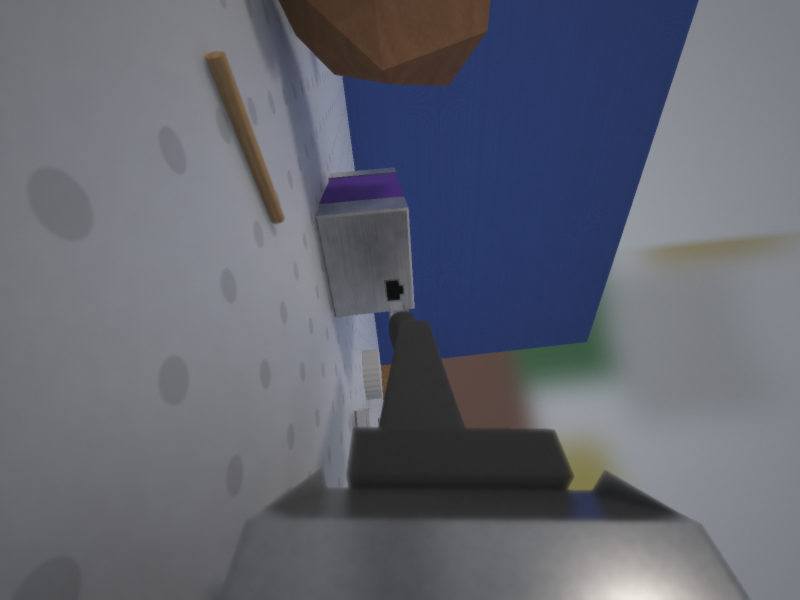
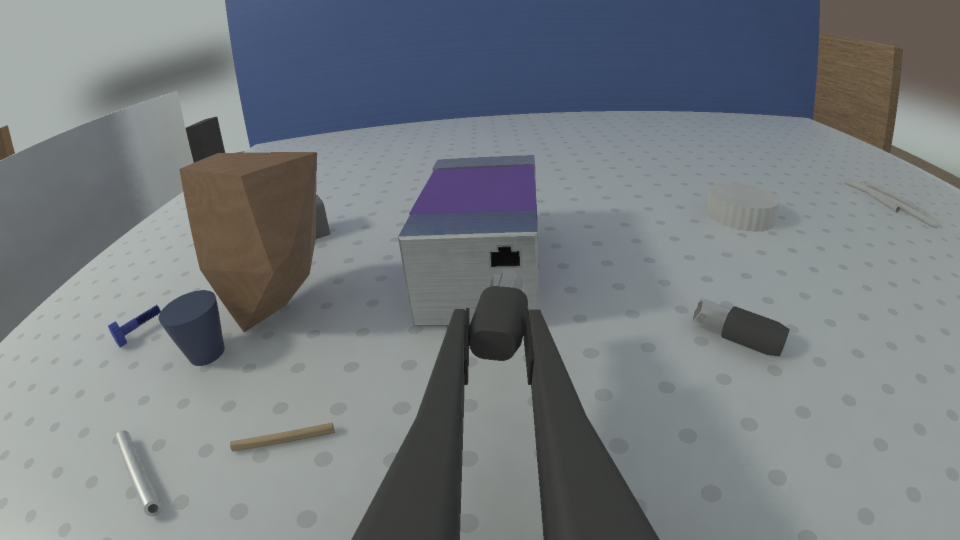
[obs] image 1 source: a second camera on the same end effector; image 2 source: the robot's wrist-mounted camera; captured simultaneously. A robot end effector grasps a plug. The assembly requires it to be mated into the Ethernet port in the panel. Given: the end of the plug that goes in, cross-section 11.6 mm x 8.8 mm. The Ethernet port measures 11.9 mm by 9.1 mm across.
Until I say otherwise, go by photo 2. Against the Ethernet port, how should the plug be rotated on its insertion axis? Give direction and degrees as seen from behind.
Anticlockwise 5°

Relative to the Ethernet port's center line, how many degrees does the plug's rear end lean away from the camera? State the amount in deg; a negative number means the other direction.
-6

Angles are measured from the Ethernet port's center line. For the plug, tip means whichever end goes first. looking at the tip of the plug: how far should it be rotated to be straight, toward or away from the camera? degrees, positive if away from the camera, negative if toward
-6°
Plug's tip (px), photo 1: (396, 312)
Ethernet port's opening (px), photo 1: (393, 290)
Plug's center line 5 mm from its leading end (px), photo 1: (397, 317)
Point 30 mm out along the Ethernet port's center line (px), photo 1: (397, 320)
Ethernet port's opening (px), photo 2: (505, 259)
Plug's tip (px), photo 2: (508, 283)
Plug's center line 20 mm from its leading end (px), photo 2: (502, 308)
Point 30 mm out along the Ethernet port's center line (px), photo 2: (502, 298)
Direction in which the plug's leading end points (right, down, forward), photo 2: [0.16, -0.39, 0.91]
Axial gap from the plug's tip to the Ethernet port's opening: 19.7 mm
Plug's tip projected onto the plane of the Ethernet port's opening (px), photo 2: (510, 258)
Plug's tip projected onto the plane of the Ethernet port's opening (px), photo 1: (393, 294)
